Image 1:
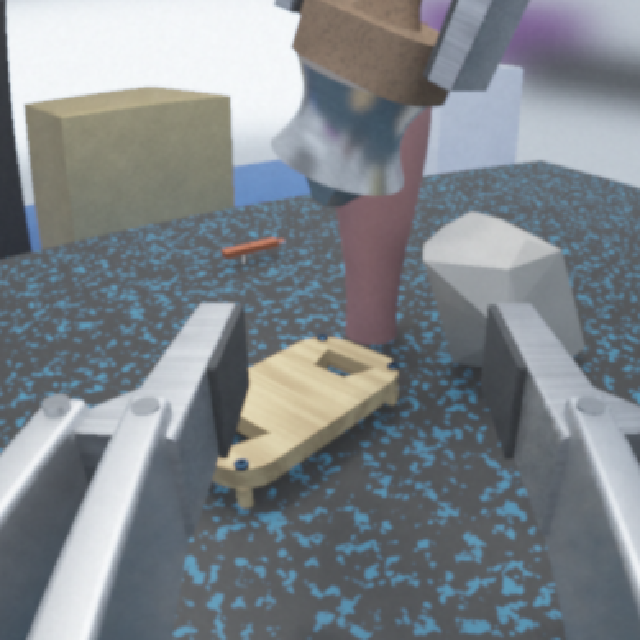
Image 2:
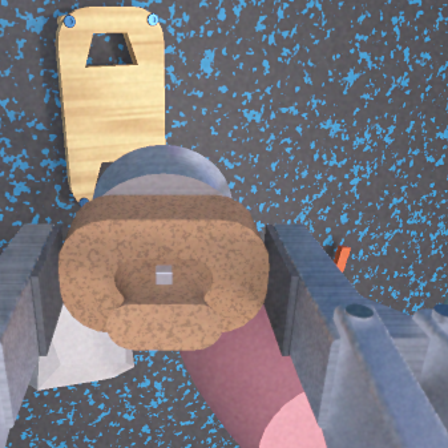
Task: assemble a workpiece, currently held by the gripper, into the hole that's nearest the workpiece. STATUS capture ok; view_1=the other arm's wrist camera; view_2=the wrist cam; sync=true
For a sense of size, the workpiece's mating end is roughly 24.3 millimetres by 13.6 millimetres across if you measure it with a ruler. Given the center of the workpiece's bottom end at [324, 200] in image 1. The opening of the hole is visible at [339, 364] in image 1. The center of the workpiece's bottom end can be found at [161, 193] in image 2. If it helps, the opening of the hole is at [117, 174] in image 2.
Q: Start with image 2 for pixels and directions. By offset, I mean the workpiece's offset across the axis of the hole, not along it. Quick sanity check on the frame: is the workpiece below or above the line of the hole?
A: Above
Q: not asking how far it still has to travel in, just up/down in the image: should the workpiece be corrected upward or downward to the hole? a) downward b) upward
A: a
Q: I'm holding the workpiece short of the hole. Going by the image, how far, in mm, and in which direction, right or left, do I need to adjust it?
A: 2.3 mm, right
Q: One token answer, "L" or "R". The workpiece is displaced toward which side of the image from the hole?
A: L
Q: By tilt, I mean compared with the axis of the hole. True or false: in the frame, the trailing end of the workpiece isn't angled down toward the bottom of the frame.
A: False
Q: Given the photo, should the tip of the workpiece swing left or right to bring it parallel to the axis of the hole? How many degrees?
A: left, 20 degrees
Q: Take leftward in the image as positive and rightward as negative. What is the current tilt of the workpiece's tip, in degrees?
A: -20°
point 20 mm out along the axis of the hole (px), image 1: [340, 319]
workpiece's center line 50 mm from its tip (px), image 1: [369, 63]
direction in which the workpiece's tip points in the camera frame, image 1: [-0.30, 0.74, 0.60]
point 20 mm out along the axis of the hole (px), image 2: [129, 186]
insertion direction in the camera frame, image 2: [-0.33, -0.38, 0.86]
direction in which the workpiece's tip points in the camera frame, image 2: [0.00, -0.42, 0.91]
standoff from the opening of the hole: 69.5 mm
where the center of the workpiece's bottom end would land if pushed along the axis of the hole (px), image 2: [112, 151]
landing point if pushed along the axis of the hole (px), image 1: [324, 377]
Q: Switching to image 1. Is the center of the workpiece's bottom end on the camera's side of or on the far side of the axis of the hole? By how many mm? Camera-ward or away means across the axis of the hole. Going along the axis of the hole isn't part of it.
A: camera's side, 10.2 mm
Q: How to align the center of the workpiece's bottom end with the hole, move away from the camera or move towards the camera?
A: away
